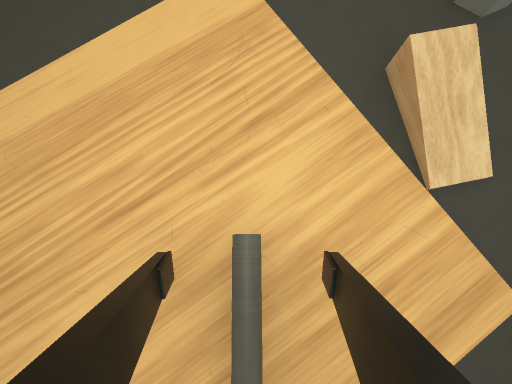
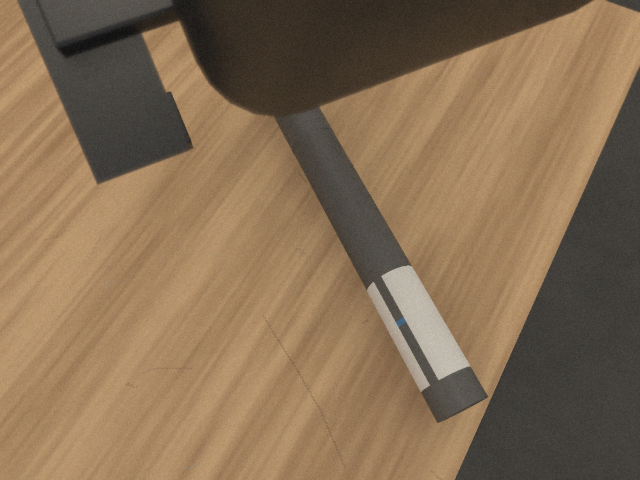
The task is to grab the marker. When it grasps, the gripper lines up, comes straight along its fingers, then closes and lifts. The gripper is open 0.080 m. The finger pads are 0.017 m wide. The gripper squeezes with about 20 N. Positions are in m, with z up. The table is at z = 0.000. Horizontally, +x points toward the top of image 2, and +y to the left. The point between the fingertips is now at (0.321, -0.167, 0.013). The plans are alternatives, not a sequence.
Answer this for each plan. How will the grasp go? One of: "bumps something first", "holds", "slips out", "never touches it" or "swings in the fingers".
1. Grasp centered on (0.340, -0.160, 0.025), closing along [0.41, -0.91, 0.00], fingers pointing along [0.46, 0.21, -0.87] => never touches it
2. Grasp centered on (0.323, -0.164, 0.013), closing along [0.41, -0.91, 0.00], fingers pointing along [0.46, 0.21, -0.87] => holds
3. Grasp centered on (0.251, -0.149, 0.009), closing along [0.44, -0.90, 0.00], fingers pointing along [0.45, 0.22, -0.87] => bumps something first
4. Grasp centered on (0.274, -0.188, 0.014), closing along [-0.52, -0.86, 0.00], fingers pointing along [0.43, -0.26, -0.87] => slips out
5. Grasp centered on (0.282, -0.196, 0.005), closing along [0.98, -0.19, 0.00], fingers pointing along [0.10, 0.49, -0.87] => bumps something first
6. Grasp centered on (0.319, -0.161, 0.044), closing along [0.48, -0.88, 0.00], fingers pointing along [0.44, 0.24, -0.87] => never touches it
